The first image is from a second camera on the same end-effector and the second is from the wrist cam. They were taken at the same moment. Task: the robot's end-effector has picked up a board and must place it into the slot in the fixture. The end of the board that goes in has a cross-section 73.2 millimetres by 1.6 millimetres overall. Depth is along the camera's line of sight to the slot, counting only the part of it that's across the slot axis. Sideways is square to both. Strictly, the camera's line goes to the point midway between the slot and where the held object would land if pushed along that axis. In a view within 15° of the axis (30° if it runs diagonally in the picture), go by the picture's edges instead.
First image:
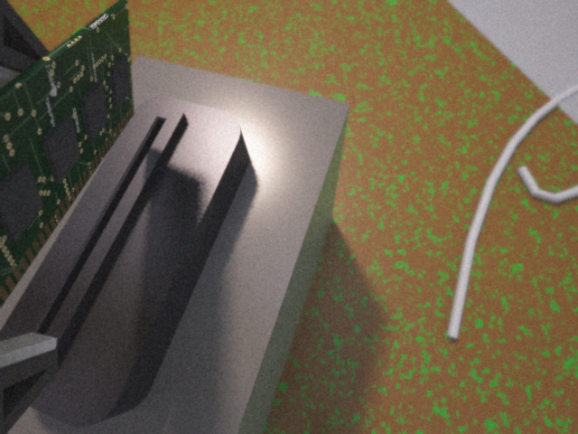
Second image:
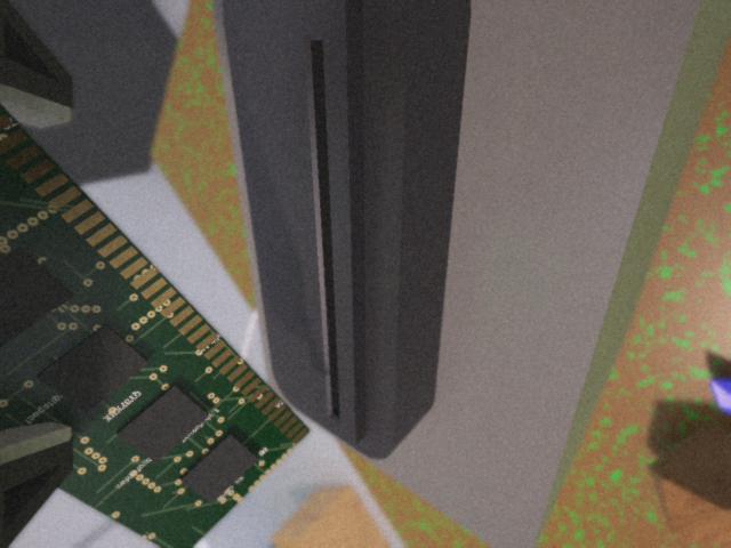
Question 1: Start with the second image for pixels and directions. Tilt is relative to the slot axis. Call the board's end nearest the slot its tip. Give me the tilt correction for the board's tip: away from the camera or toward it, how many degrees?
Away from the camera, 25°
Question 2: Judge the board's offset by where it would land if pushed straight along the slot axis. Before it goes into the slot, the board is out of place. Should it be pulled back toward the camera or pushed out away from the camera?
Pulled back
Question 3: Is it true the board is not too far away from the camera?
No
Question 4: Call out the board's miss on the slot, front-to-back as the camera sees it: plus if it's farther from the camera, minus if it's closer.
+6 mm
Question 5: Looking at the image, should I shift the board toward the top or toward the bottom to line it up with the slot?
Shift it toward the bottom of the image.
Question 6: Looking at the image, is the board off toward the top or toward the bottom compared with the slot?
It's off toward the top of the image.
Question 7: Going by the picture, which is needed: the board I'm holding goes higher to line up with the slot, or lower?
lower
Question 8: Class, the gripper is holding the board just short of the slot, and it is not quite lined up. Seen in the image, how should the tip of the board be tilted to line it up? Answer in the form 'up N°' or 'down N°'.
down 14°
